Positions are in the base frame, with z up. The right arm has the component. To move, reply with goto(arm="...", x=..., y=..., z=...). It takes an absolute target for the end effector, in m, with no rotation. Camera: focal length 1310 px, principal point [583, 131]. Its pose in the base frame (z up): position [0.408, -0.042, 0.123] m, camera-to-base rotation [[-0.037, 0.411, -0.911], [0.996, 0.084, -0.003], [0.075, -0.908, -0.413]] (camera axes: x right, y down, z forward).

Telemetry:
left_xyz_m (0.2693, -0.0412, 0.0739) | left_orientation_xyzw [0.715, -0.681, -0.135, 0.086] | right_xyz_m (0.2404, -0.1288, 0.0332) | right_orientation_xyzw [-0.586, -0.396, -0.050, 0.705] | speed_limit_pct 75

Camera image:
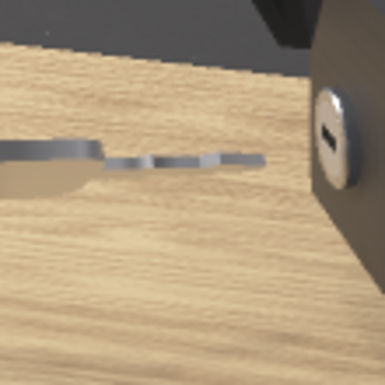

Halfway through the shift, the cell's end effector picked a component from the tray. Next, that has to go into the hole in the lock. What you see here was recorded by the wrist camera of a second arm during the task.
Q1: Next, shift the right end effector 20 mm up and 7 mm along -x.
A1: goto(arm="right", x=0.2334, y=-0.1288, z=0.0532)
